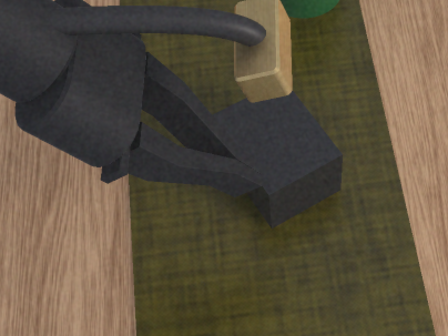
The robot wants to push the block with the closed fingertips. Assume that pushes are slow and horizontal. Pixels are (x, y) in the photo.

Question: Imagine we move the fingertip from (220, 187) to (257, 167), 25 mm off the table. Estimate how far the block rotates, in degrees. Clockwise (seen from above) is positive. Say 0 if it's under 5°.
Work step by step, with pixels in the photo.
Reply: In the photo, it goes mostly right.
The center of mass is at (277, 153).
The push's line passes through the center of mass.
Pushing right, through the center of mass, slides it with almost no turn.
Answer: 0
